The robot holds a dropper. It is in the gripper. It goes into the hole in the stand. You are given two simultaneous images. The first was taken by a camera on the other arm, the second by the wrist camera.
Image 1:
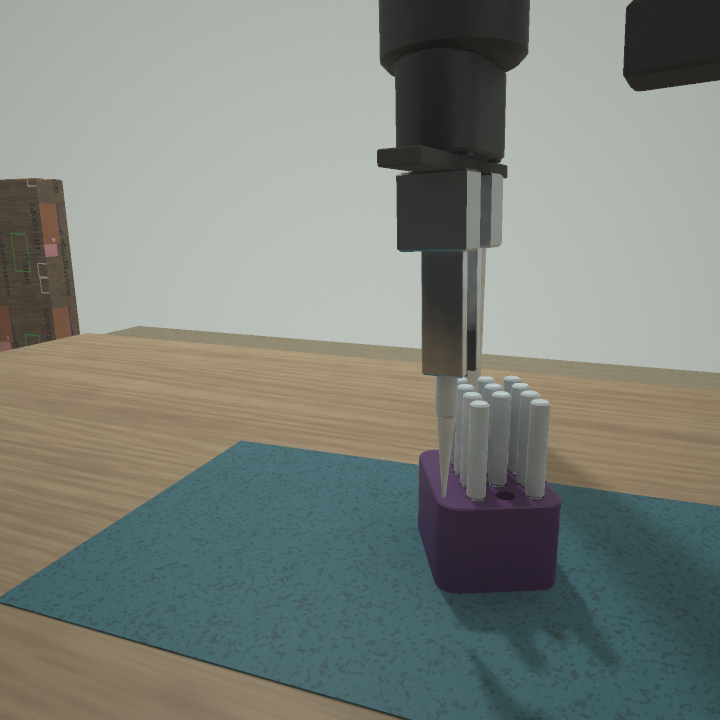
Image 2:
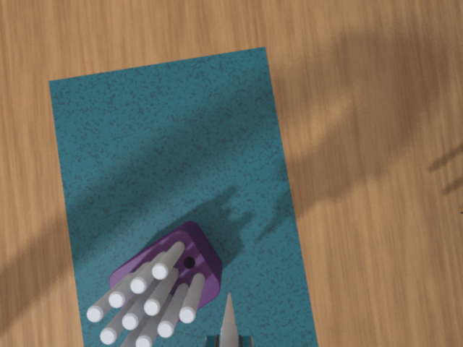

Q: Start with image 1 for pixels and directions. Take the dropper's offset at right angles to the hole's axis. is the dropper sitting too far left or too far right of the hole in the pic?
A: too far left
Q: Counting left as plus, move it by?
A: -29 mm
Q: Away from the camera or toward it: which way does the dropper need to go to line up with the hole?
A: away
